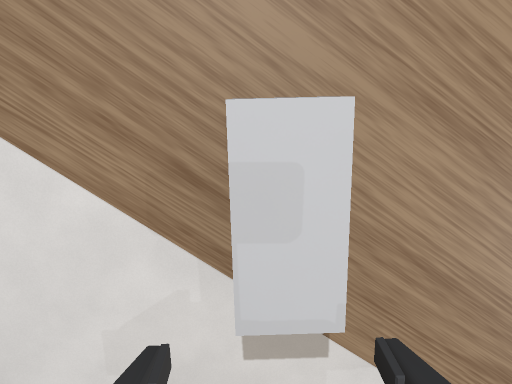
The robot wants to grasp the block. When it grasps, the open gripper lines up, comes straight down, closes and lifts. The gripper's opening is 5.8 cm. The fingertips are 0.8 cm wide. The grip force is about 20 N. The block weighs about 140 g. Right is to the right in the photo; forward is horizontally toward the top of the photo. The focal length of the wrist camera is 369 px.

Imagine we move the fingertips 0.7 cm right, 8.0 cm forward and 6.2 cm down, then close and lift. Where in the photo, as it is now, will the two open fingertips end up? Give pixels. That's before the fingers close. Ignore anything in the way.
(208, 72) and (355, 68)

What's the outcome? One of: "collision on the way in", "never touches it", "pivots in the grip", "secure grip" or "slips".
never touches it
